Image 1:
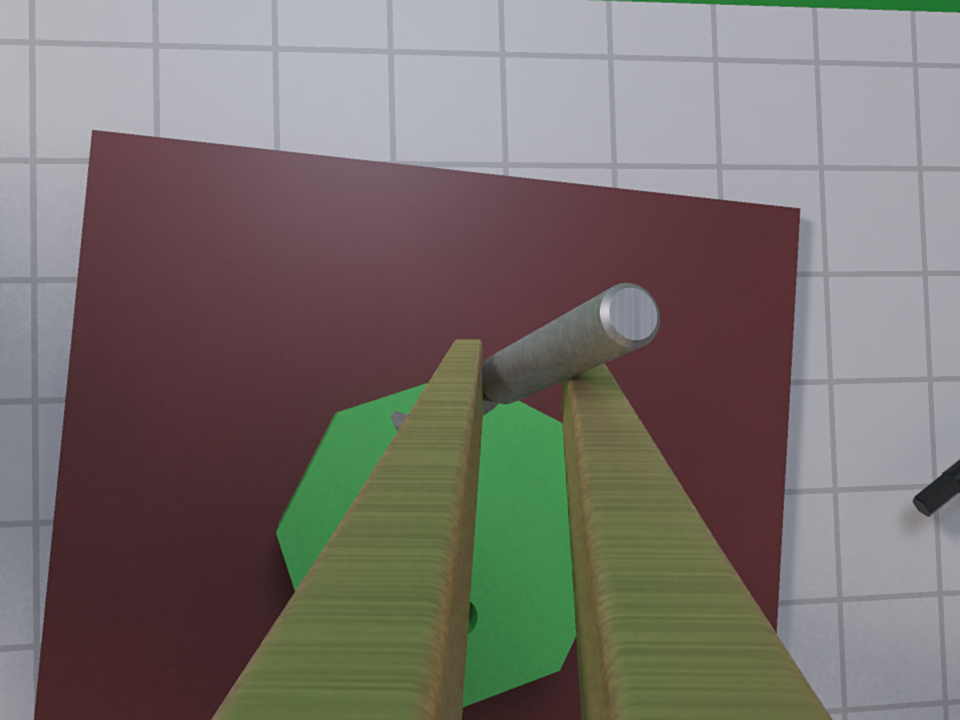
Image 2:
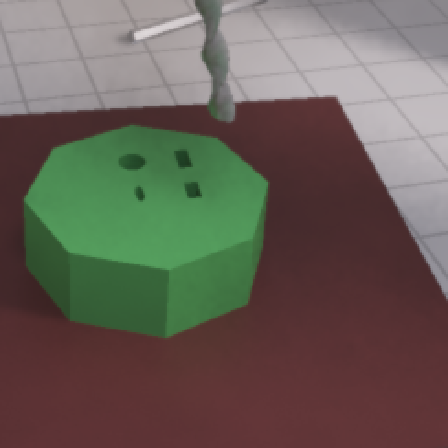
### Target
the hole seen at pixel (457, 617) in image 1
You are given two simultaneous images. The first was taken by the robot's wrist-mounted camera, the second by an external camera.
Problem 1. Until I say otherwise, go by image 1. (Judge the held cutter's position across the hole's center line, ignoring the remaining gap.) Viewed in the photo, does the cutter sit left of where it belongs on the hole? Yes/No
Yes
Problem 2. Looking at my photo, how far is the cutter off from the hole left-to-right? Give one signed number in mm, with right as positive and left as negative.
-14.2 mm
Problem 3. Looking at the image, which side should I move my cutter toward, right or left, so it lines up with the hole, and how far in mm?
Right, 14.2 mm
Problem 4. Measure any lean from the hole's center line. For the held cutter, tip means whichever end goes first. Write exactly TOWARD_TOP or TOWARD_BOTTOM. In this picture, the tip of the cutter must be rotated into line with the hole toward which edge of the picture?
TOWARD_TOP
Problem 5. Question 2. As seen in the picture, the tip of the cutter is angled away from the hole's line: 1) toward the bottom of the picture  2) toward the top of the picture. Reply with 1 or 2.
1
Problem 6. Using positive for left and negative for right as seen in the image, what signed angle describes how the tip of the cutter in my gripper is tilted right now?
11°
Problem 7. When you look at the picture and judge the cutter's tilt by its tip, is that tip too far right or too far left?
The tip is too far left.
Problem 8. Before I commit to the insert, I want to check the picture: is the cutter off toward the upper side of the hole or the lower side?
It's off toward the upper side in the picture.
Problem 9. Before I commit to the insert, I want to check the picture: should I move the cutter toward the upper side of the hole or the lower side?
Move it toward the lower side in the picture.
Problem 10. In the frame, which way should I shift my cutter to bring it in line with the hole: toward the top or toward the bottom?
bottom
